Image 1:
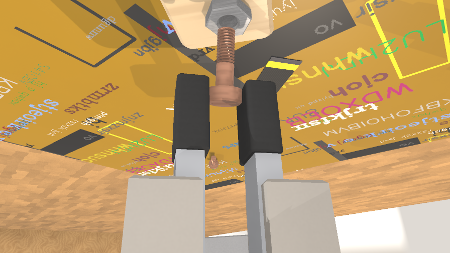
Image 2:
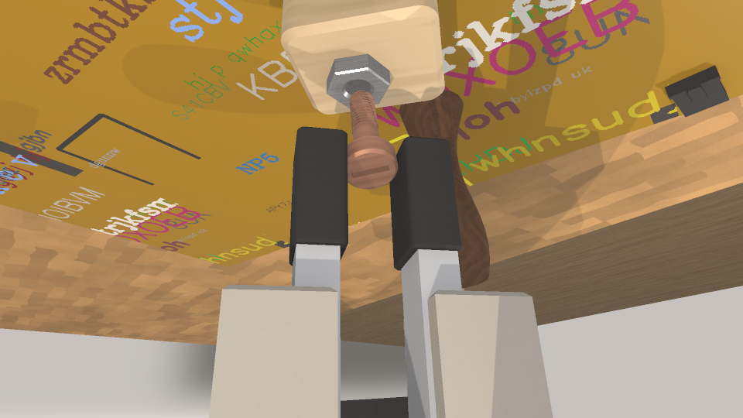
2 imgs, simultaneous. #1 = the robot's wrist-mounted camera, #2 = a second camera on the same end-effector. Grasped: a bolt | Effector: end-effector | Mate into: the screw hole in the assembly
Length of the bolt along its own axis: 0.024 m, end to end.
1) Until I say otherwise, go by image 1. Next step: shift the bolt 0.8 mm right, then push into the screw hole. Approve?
No. Swing the bolt's rear end 4° right and 17° towards the camera, pivoting on its tip. Then make that move, and slide it straight in.
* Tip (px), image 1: (226, 30)
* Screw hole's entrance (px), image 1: (228, 23)
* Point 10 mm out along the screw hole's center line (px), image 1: (229, 47)
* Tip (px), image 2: (361, 100)
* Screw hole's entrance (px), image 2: (358, 90)
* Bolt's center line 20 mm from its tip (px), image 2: (368, 156)
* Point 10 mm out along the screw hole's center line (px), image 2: (358, 125)
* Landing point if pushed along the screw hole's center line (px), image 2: (361, 90)
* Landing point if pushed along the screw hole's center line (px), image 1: (226, 23)

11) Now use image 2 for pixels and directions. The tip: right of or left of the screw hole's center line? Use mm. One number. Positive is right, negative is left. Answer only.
+0.8

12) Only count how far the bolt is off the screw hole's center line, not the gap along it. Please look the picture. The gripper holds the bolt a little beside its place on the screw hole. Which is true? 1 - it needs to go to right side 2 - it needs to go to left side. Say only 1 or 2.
2
